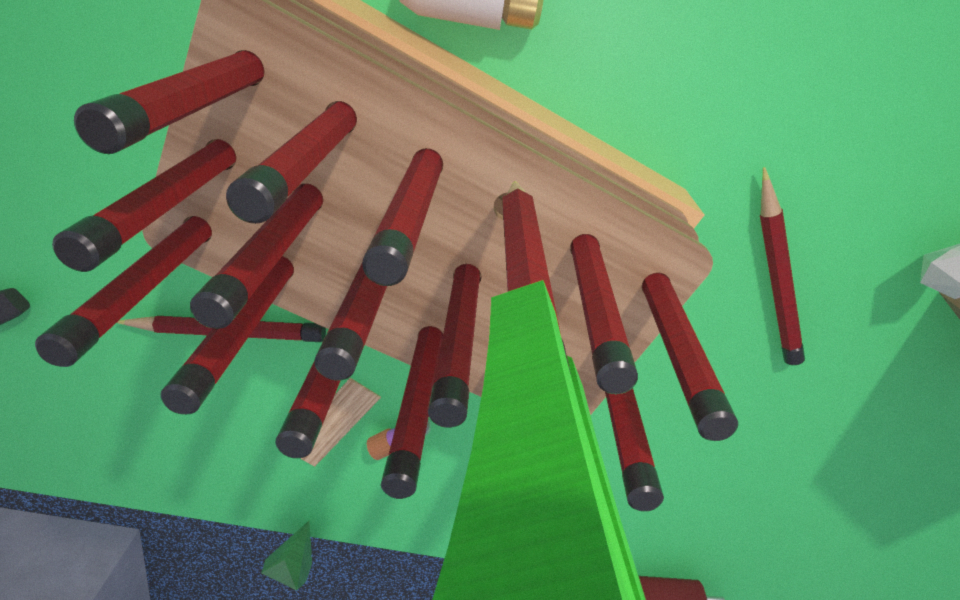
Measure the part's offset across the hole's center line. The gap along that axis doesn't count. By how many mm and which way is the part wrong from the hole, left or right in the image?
2 mm right

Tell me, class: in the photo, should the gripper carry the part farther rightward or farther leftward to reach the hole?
It should carry it farther leftward.

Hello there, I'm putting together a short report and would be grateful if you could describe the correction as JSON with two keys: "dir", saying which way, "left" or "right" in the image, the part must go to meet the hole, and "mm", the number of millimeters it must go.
{"dir": "left", "mm": 2}

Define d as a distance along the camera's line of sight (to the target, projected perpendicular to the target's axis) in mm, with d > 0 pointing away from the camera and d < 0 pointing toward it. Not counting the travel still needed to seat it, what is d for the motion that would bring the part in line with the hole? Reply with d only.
10

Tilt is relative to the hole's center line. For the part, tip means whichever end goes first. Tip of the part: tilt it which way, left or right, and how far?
2° to the right

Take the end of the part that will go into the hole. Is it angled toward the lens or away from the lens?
Away from the lens

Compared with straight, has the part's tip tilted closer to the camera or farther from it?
Farther from the camera.
